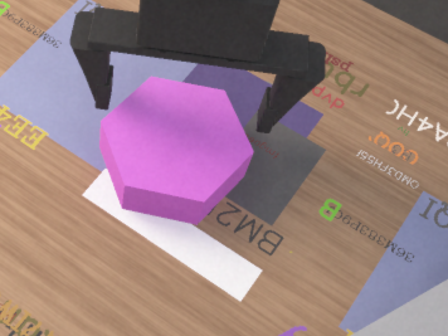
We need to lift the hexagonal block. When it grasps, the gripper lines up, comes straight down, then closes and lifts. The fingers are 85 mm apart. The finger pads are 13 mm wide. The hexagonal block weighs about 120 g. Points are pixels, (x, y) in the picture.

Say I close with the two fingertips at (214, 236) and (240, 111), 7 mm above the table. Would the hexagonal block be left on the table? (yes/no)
yes
